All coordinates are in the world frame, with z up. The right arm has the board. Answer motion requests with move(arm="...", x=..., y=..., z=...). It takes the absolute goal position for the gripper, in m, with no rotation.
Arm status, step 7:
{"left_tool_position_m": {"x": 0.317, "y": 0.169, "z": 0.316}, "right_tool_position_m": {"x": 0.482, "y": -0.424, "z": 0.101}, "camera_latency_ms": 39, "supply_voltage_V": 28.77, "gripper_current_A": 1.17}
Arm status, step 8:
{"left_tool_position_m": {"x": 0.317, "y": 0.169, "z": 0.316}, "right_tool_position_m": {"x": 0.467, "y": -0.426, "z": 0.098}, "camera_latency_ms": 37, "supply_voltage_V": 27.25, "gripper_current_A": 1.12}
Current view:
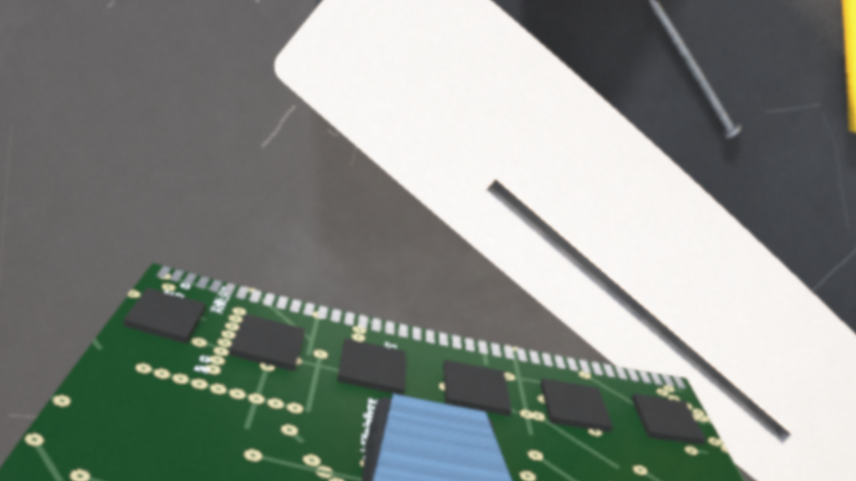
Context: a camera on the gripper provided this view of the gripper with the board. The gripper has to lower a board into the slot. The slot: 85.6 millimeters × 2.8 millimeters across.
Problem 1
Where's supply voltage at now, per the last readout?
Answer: 27.25 V
